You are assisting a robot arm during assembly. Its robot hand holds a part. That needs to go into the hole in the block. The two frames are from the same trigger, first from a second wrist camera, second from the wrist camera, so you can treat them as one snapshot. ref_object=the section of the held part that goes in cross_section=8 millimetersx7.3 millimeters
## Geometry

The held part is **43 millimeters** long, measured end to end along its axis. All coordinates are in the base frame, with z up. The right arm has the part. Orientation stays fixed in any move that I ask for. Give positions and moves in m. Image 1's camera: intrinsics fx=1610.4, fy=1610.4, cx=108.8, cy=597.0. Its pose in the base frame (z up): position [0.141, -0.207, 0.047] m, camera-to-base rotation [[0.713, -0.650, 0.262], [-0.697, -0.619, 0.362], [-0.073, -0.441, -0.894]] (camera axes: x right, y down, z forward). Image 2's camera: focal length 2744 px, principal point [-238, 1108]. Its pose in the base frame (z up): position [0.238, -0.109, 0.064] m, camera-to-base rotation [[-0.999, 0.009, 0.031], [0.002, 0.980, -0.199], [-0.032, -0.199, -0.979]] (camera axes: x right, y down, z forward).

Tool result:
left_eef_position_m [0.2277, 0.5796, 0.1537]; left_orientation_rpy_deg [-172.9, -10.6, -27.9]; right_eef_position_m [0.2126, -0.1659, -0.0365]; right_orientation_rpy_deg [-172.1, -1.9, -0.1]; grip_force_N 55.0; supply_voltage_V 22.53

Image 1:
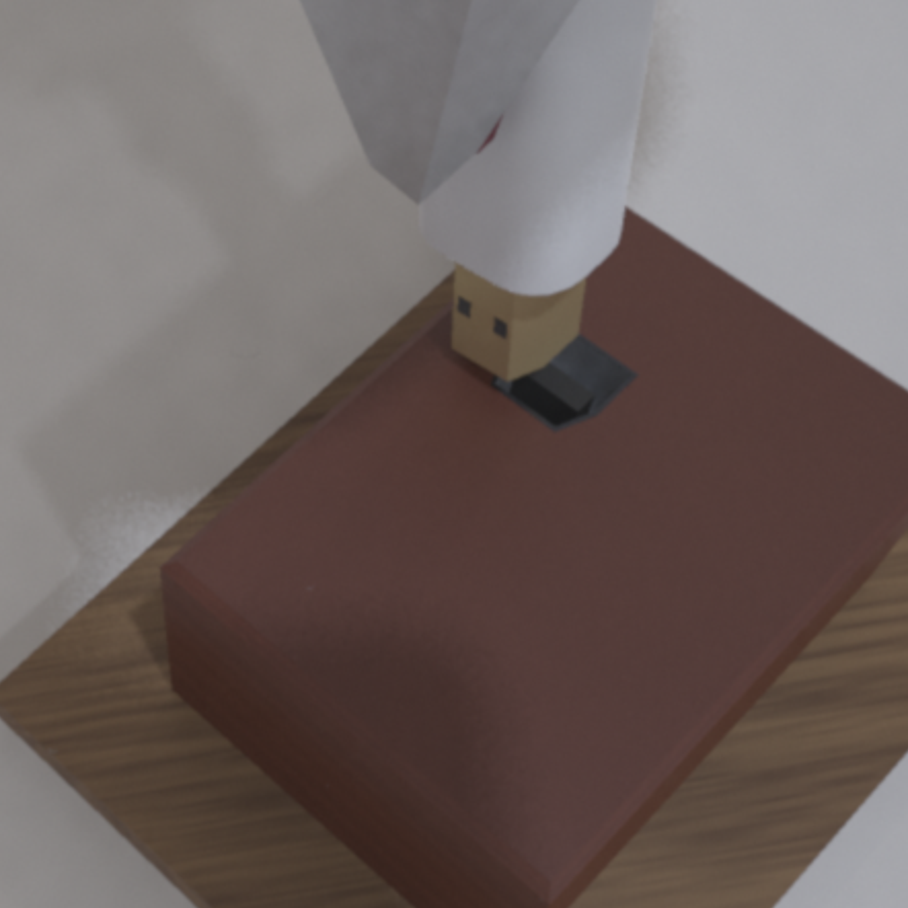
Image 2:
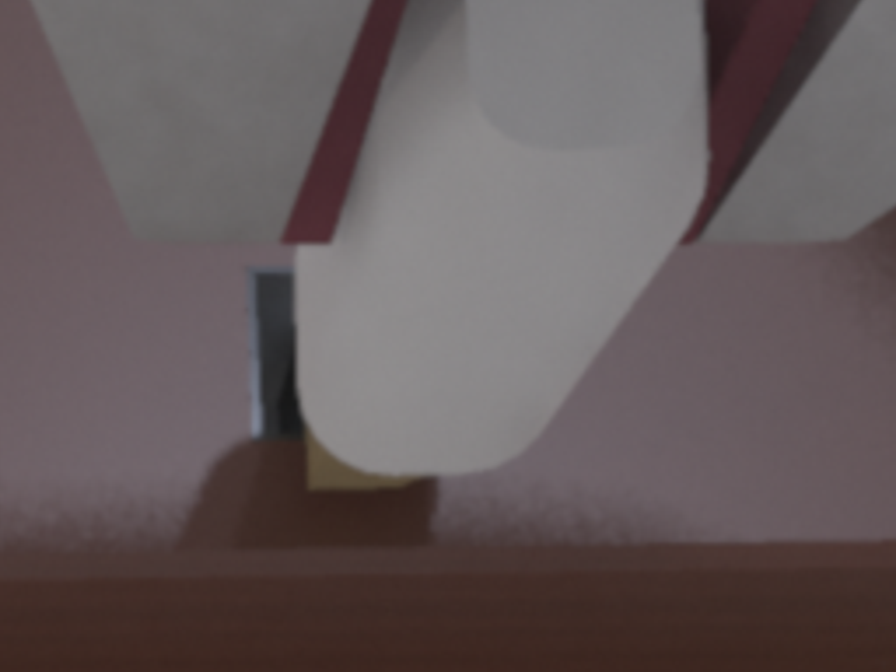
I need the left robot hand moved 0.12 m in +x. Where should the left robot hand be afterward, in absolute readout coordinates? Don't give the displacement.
[0.3477, 0.5796, 0.1537]

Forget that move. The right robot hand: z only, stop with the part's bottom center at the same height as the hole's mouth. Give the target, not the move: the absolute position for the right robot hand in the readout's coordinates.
[0.2126, -0.1659, -0.0389]
